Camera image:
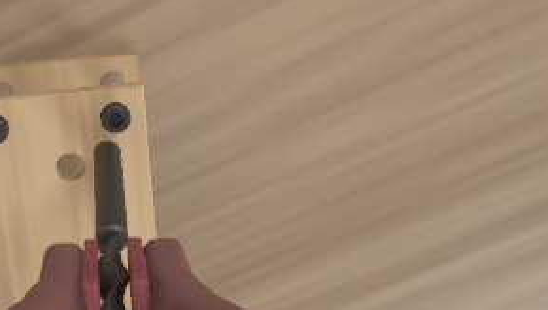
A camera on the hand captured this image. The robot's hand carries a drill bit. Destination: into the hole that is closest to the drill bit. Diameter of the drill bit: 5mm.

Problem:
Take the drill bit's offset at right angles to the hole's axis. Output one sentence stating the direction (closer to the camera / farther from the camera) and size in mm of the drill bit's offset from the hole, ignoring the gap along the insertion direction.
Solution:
The drill bit is 3 mm closer to the camera.
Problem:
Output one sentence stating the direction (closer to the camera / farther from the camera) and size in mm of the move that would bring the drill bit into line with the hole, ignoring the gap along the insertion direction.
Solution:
Move it 3 mm farther from the camera.
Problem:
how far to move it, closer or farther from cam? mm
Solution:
farther, 3 mm
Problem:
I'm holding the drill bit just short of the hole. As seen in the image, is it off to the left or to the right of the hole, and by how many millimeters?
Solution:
To the right, 7 mm
